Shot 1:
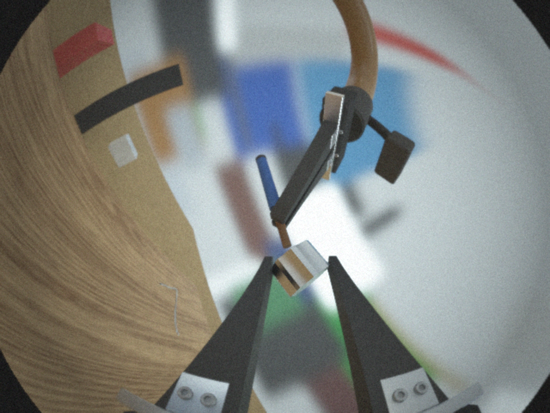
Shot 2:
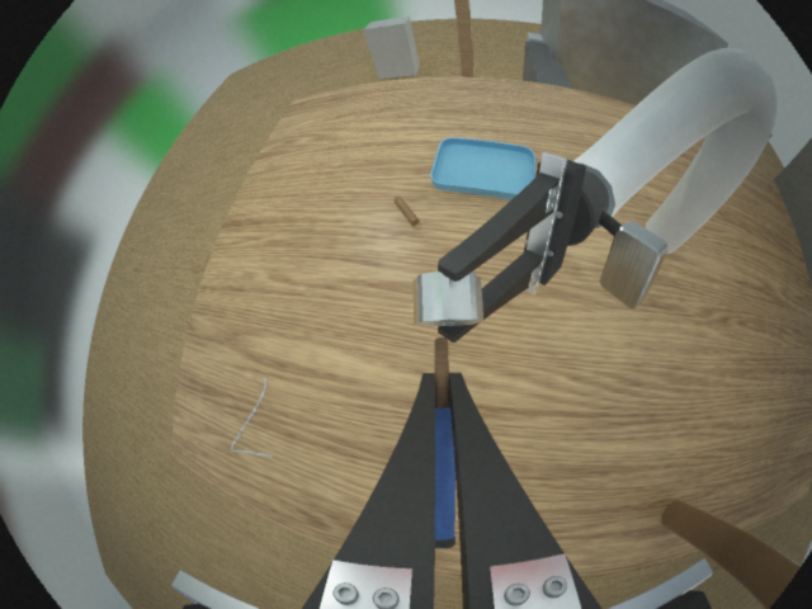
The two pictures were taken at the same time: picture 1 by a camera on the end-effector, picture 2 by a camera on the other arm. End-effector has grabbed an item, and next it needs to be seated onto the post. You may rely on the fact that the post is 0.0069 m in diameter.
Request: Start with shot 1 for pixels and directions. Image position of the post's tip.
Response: [287, 246]
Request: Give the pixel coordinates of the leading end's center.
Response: [290, 256]
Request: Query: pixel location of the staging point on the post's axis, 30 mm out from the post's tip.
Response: [299, 284]
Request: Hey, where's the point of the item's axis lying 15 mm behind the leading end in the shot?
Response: [303, 272]
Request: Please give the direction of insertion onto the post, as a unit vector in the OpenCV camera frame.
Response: [-0.26, -0.82, 0.51]
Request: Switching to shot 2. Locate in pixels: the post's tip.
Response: [441, 340]
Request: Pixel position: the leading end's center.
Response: [448, 323]
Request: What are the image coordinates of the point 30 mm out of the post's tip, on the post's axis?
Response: [439, 289]
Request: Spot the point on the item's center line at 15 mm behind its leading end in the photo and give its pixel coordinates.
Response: [447, 294]
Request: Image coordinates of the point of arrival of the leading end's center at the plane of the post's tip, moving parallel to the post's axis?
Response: [449, 340]
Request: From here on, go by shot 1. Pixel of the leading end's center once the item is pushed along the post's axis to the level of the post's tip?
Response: [287, 244]
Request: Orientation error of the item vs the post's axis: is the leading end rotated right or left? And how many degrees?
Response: 21° left
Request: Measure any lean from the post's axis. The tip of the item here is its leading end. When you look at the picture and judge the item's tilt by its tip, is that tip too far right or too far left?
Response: The tip is too far left.
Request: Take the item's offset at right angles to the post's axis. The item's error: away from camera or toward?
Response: Toward the camera.
